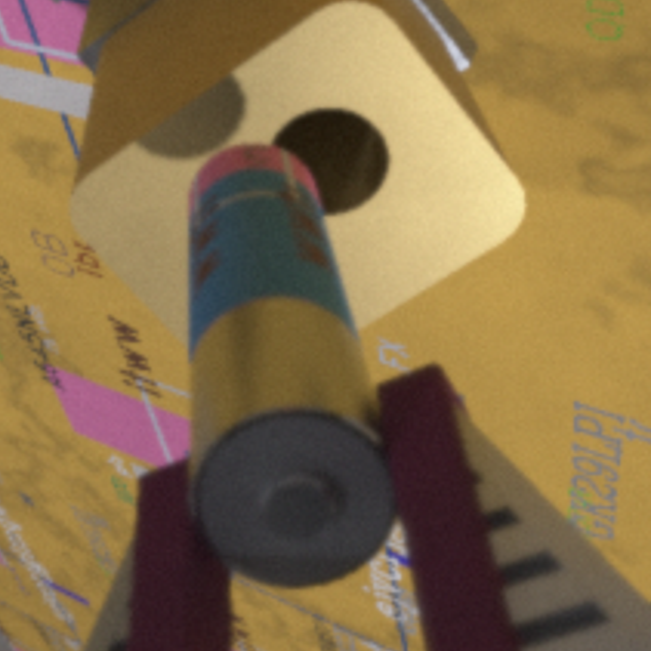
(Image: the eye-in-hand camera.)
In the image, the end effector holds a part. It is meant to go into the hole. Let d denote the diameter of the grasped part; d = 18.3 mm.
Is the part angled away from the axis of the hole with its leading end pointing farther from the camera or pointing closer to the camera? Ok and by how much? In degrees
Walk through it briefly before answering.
Leading end at (252, 202)
50 mm back along its center line: (281, 403)
If it were straight, that would be at (275, 458)
The difference has a component of 50.8 px closer to the camera
At about 8.02 px/mm, that's 50.8 / 8.02 = 6.3 mm
Its rear end leans asin(6.3 / 50) = 7° that way, so its leading end points farther from the camera
So: farther, 7°
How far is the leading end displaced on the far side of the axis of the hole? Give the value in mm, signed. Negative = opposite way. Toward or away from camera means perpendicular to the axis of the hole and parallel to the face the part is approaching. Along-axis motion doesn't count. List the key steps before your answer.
Leading end at (252, 202), hole at (327, 162)
Gap along the axis ≈ 13.9 mm
Pushed straight in, it lands at (248, 155)
Its miss has a component of 18.1 px closer to the camera
Scale that way ≈ 5.77 px/mm
Offset = 18.1 / 5.77 = 3.1 mm
So: -3.1
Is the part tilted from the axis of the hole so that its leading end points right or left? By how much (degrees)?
left, 2°
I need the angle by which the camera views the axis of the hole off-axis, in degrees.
29°
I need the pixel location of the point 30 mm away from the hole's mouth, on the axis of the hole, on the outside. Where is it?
(352, 275)
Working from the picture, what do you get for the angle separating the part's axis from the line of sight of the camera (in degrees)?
23°
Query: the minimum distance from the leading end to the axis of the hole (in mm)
12.2 mm
